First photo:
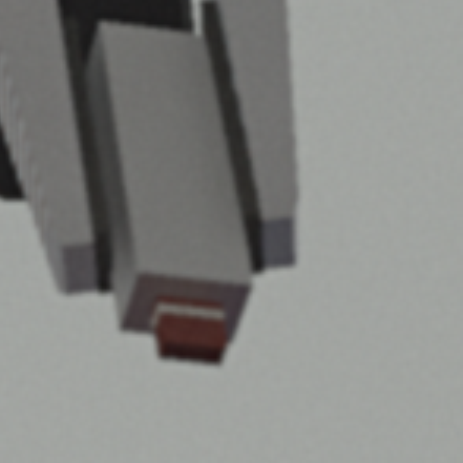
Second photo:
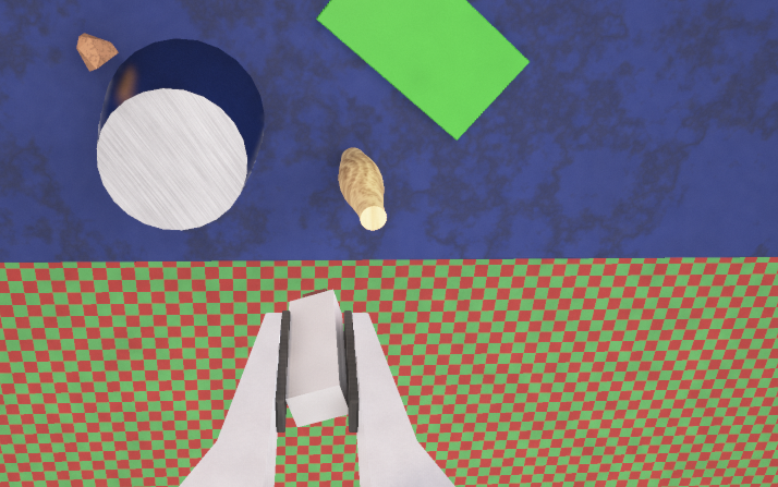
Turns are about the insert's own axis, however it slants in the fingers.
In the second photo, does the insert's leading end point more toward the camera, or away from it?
Away
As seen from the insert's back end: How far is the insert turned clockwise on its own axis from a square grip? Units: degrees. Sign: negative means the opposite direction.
-17.6
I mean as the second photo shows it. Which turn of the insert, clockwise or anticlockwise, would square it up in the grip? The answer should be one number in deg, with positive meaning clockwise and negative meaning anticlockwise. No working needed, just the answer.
+17.6
